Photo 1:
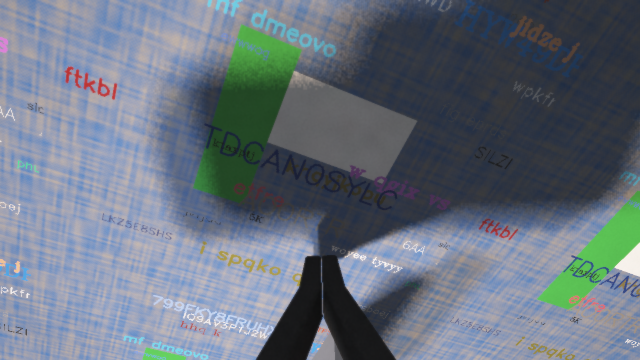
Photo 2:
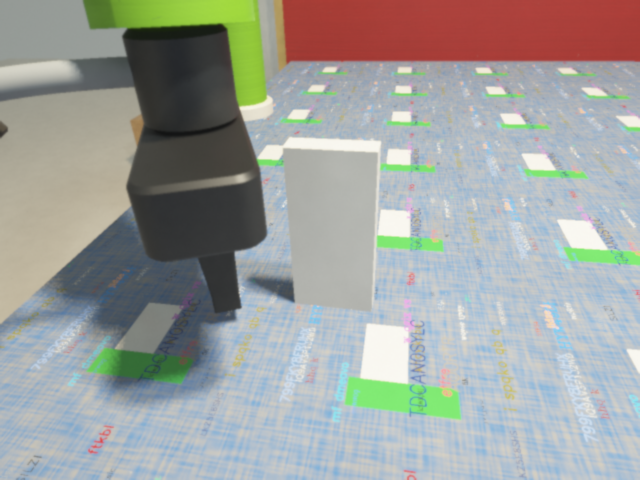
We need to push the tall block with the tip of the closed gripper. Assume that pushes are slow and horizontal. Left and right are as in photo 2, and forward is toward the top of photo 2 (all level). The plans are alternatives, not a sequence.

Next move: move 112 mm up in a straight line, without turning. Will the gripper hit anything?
No

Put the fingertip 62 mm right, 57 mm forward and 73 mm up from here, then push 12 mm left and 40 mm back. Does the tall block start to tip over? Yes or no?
Yes
